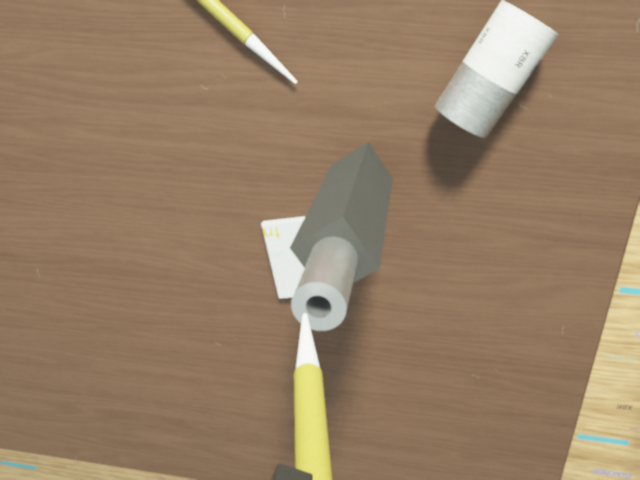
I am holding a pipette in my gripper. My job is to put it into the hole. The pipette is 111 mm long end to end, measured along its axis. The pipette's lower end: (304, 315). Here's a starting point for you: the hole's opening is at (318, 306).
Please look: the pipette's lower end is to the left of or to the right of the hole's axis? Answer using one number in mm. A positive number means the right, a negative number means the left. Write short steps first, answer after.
Leading end at (304, 315), hole at (318, 306)
Gap along the axis ≈ 6.6 mm
Pushed straight in, it lands at (308, 305)
Its miss has a component of 10.1 px to the left
Scale that way ≈ 2.79 px/mm
Offset = 10.1 / 2.79 = 3.6 mm
Answer: -3.6
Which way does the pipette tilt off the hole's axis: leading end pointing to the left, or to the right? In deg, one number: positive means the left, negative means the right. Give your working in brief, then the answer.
Leading end at (304, 315)
50 mm back along its center line: (309, 403)
If it were straight, that would be at (270, 413)
The difference has a component of 33.9 px to the right
At about 3.76 px/mm, that's 33.9 / 3.76 = 9.0 mm
Its tail end leans asin(9.0 / 50) = 10° that way, so its leading end points to the left
Answer: 10
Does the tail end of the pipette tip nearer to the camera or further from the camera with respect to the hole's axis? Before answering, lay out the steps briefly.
Leading end at (304, 315)
50 mm back along its center line: (309, 403)
If it were straight, that would be at (270, 413)
The difference has a component of 19.3 px nearer to the camera
At about 2.89 px/mm, that's 19.3 / 2.89 = 6.7 mm
Its tail end leans asin(6.7 / 50) = 8° that way, so its leading end points further from the camera
Answer: nearer
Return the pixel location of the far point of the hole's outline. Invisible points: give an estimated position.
(314, 317)
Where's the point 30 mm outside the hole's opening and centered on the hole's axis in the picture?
(302, 356)
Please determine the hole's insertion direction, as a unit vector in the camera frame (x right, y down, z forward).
[0.16, -0.41, 0.90]
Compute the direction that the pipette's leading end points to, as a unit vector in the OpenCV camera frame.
[-0.05, -0.34, 0.94]
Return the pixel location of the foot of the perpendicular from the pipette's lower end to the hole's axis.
(315, 316)
